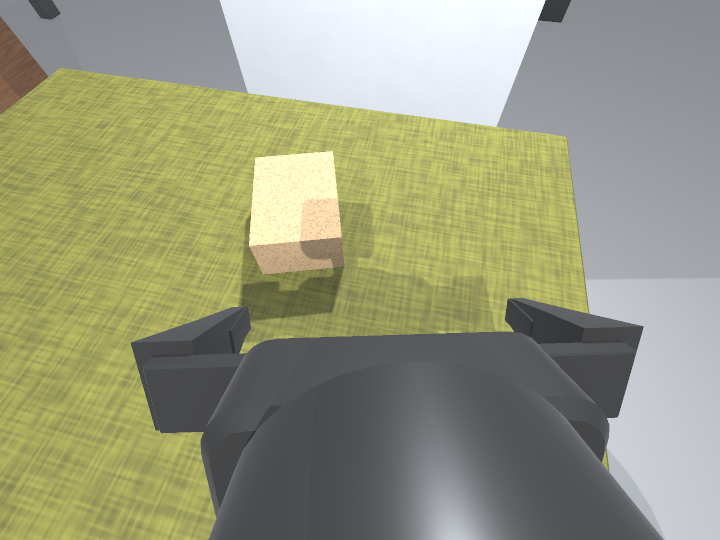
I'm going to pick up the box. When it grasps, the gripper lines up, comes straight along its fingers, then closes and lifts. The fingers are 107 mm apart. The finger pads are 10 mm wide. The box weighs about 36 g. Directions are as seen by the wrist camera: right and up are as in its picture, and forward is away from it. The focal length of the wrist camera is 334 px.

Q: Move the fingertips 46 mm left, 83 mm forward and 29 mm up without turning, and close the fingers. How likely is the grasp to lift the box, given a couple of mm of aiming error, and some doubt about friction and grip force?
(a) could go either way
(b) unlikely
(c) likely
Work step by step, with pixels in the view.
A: Open fingertips: [221, 255] and [382, 251]
Their height above the table: 11 mm
Way in: clear.
The fingers overlap it by 16 mm from their tips.
Width at the pads: 55 mm
Once gripped, the pads press on it head-on.
Weight: about 36 g
Center of mass: [299, 211]
The pads can hold that.
Answer: c

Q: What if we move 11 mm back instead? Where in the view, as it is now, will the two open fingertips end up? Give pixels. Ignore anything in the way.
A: [239, 321] and [518, 312]

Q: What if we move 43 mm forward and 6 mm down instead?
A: [275, 317] and [471, 311]

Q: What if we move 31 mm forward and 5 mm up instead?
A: [269, 299] and [479, 292]

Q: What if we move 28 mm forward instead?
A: [268, 309] and [481, 302]

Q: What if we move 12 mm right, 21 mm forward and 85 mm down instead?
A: [288, 488] and [511, 480]

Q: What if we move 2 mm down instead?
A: [249, 322] and [505, 314]

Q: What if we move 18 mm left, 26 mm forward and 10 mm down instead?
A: [229, 329] and [446, 322]

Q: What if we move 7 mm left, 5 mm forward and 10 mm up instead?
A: [237, 291] and [484, 283]
